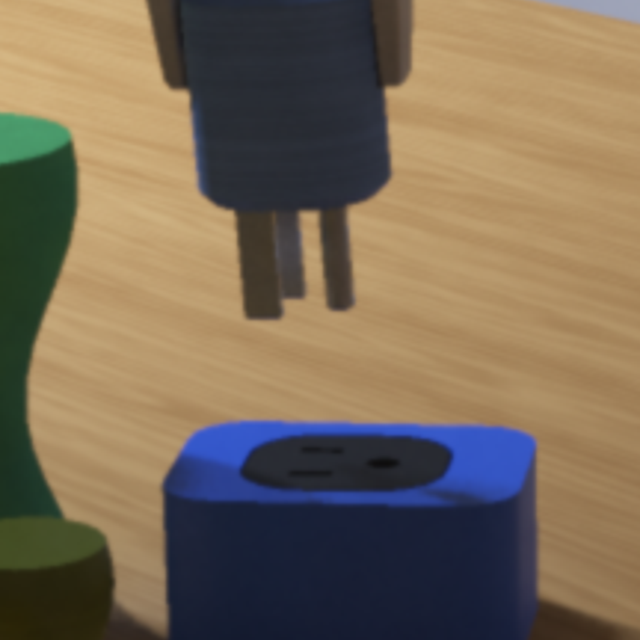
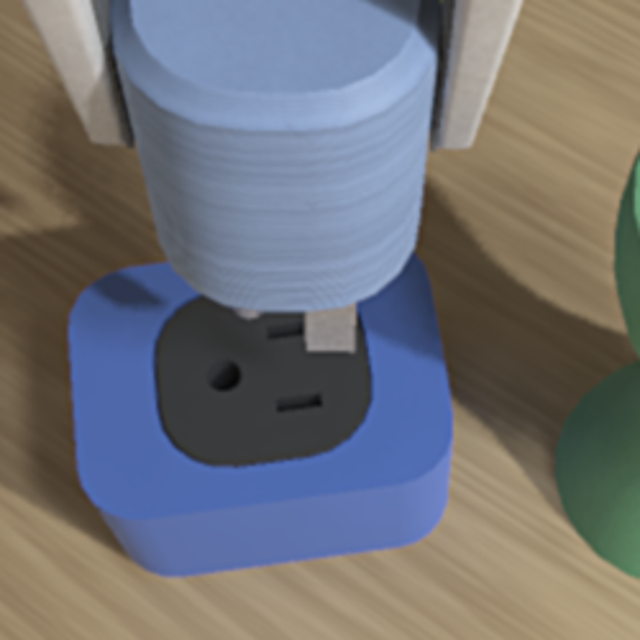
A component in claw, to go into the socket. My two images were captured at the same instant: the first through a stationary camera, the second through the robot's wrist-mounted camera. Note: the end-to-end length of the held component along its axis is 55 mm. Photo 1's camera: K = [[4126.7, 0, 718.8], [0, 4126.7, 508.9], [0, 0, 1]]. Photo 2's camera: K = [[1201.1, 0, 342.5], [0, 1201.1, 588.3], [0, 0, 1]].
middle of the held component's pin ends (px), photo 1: (306, 308)
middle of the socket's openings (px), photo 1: (347, 462)
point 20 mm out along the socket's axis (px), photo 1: (344, 344)
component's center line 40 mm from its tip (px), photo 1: (285, 66)
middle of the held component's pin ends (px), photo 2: (293, 305)
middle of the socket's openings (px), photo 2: (261, 370)
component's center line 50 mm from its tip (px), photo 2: (277, 29)
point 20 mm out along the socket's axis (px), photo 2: (245, 303)
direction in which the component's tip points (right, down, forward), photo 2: [-0.01, 0.30, 0.95]
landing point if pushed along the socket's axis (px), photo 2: (307, 388)
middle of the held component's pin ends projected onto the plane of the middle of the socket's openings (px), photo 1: (310, 454)
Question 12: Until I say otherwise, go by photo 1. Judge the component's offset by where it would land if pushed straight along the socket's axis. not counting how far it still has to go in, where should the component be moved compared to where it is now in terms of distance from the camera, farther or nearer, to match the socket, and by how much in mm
nearer, 5.2 mm
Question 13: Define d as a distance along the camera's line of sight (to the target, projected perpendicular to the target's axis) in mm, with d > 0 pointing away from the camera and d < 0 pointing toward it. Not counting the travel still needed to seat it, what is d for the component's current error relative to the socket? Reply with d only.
5.2
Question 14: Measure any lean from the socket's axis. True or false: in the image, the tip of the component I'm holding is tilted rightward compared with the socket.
True
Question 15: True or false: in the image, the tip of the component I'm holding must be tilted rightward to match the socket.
False
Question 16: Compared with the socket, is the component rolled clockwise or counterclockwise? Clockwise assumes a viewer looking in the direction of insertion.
clockwise
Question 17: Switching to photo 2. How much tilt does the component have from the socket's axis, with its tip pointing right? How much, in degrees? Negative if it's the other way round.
-3
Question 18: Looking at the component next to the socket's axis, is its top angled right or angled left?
right
